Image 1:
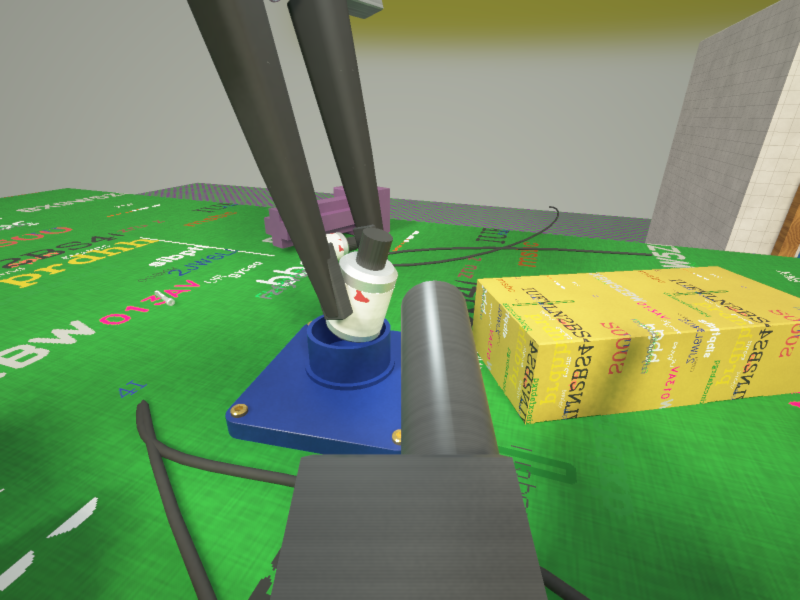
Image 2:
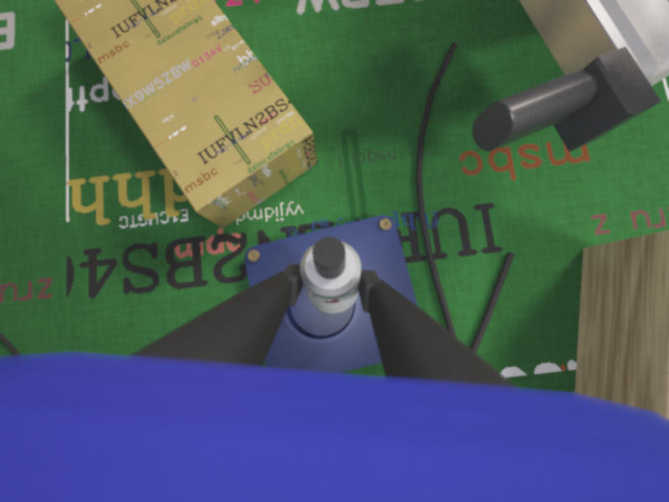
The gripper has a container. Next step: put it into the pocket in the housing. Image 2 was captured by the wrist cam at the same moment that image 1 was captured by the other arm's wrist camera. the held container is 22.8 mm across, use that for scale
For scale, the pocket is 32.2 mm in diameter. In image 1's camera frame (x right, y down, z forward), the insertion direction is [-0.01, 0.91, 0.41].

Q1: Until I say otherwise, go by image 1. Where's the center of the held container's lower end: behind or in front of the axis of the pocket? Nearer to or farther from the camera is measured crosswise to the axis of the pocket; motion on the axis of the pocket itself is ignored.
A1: In front

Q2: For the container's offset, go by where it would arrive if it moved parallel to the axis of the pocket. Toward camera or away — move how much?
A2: 8 mm away from the camera.

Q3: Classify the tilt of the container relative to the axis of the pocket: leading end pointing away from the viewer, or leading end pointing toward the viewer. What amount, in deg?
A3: Away, 9°

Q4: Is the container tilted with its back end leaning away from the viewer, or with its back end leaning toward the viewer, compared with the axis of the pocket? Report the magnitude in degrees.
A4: Toward, 9°
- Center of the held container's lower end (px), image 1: (352, 328)
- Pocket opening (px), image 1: (349, 327)
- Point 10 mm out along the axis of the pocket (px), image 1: (348, 306)
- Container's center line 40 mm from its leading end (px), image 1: (376, 242)
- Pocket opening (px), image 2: (320, 303)
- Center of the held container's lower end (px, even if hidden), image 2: (332, 290)
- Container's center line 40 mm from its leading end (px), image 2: (329, 255)
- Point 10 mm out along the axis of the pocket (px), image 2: (318, 303)
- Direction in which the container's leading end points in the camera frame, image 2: [0.03, 0.41, 0.91]
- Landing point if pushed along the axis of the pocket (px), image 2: (333, 291)
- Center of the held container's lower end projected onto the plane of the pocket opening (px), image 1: (352, 336)
